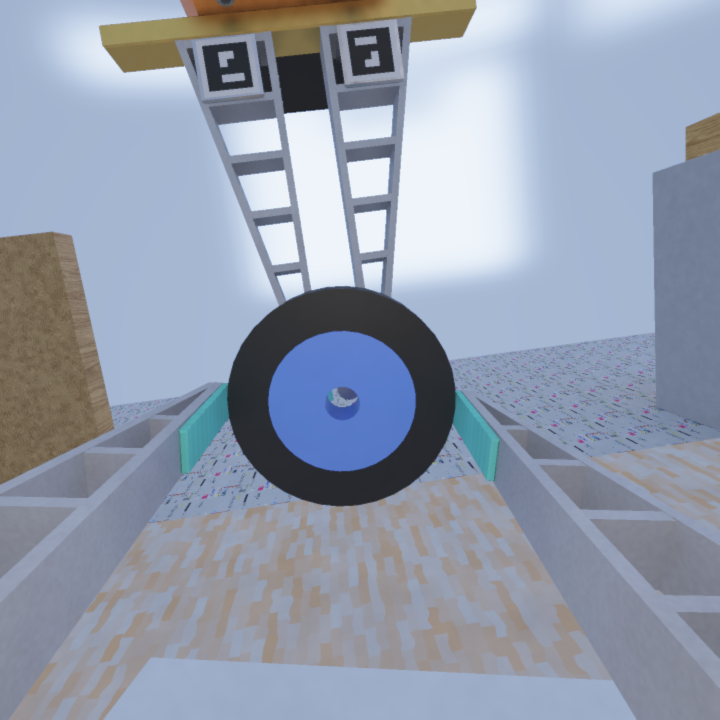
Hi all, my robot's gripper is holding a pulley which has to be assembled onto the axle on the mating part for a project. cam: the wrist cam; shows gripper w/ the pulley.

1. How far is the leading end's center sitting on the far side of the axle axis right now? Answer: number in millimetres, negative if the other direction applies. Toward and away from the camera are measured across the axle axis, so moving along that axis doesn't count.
0

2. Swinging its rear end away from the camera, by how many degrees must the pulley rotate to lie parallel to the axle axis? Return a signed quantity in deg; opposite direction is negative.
0

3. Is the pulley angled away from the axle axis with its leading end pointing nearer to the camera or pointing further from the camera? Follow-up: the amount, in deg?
0 deg

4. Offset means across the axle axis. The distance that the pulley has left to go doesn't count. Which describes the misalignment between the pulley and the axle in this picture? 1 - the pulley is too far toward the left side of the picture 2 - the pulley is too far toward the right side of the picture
1

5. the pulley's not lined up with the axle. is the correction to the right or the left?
to the right
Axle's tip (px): (349, 388)
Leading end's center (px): (342, 391)
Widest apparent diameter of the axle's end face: 24 px
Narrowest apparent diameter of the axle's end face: 23 px
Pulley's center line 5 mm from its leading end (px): (342, 397)
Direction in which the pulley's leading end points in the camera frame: [-0.03, -0.23, 0.97]
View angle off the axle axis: 17 deg
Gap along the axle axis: 1 mm
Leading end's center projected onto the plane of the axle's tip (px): (342, 390)
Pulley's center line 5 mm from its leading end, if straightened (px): (343, 397)
